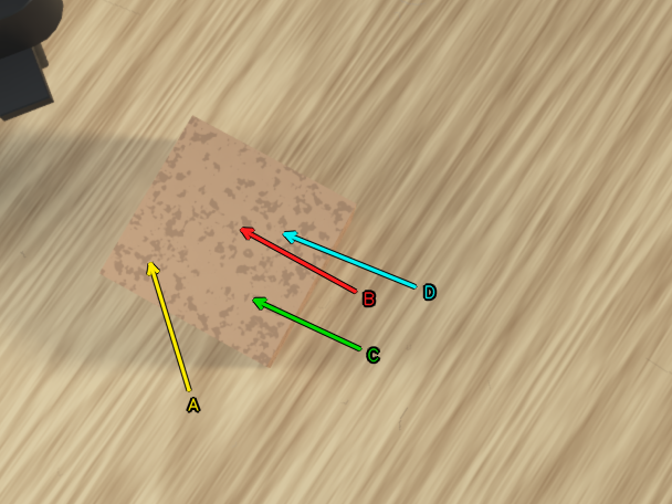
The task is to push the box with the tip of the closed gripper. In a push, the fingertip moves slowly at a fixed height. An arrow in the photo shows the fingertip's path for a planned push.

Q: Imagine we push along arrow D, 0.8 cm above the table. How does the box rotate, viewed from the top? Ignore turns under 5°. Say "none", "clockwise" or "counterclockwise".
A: counterclockwise
